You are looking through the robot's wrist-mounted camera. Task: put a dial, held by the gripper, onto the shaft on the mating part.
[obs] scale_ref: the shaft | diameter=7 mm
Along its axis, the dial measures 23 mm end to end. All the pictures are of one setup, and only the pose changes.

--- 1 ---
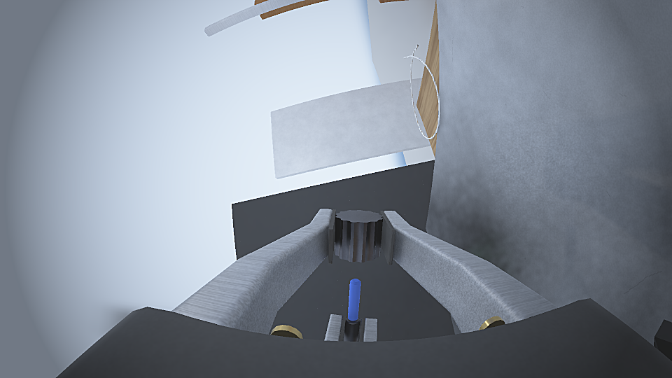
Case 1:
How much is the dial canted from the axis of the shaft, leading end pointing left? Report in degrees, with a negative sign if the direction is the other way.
0
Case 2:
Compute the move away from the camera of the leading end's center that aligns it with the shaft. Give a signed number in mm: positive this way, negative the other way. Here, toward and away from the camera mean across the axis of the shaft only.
0
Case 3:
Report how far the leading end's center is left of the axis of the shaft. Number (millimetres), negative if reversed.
0
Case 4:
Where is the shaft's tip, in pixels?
[355, 280]
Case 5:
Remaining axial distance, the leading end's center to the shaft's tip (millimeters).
20 mm

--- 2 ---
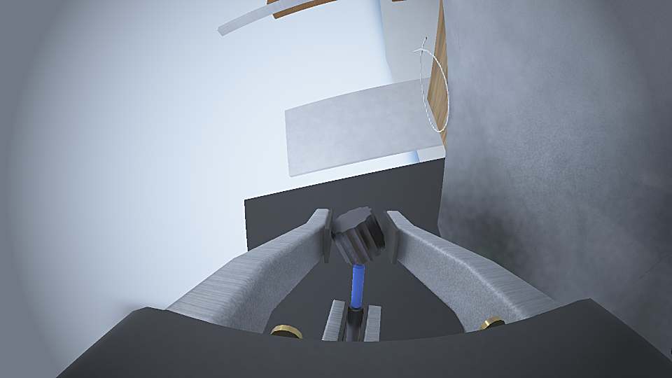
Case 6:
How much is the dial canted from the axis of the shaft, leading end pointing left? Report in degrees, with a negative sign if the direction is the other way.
-27
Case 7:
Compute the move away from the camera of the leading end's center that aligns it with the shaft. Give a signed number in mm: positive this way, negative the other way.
-1
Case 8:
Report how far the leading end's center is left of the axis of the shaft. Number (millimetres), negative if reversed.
-3
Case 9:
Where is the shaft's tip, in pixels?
[359, 264]
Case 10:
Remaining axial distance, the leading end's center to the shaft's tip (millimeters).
9 mm

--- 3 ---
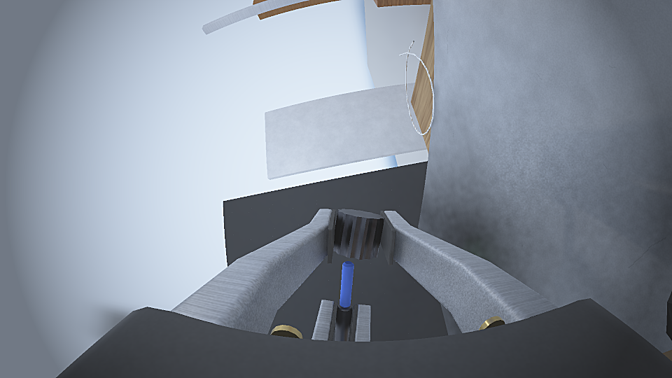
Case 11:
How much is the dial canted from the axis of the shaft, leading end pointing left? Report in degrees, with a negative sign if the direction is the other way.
5
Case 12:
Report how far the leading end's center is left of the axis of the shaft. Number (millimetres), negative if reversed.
-3
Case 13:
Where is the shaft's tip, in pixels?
[348, 262]
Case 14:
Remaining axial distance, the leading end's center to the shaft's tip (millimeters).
8 mm
